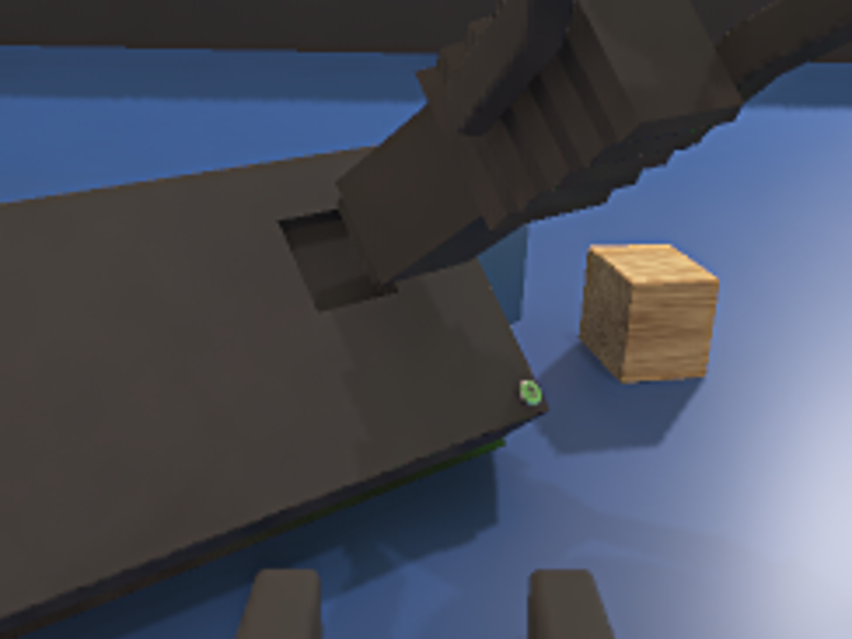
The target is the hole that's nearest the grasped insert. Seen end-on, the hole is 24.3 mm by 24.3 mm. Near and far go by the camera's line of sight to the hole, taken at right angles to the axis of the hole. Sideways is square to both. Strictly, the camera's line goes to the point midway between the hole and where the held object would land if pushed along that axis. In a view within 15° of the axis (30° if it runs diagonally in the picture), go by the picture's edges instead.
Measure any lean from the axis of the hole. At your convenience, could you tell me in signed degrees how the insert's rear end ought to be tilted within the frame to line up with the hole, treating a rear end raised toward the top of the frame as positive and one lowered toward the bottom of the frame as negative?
+4°

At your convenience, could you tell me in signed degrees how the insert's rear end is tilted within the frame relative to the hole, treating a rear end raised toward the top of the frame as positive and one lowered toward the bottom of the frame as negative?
-4°

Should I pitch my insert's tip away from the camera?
Yes.

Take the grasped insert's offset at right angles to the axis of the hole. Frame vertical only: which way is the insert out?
Toward the bottom

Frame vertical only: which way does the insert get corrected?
Toward the top

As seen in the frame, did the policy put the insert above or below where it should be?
Below

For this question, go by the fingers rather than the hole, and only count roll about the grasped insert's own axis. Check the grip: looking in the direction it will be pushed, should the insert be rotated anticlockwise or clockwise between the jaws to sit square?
It should be rotated clockwise between the jaws.

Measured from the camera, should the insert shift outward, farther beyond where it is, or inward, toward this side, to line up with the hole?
Inward

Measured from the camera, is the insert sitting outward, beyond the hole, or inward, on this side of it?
Outward
